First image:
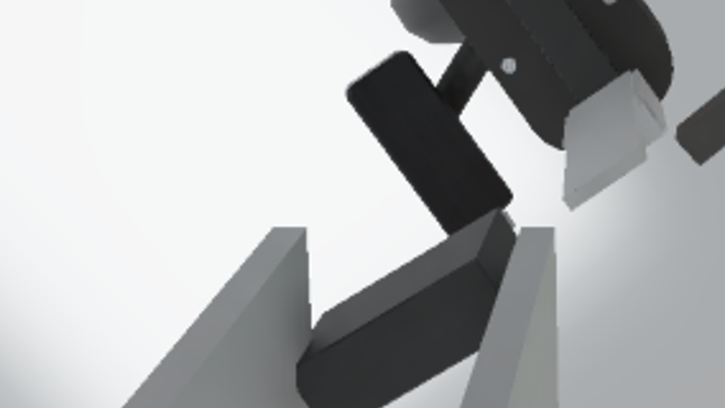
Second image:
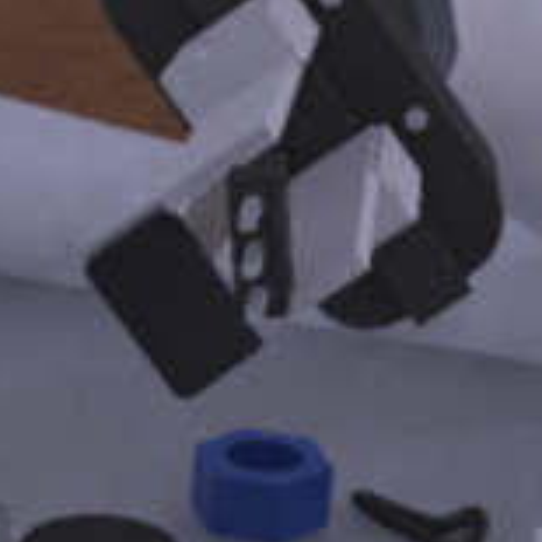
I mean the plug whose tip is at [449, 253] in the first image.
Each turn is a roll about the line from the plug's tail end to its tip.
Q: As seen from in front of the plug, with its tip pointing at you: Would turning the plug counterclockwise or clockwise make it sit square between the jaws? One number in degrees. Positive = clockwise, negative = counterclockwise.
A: -32
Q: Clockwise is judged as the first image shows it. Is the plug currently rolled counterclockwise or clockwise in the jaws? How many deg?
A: 32° counterclockwise
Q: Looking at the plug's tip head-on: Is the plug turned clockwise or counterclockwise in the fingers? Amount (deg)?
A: 32° clockwise
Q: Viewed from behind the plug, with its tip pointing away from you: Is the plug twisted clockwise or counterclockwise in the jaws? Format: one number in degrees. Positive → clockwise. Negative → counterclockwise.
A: -32
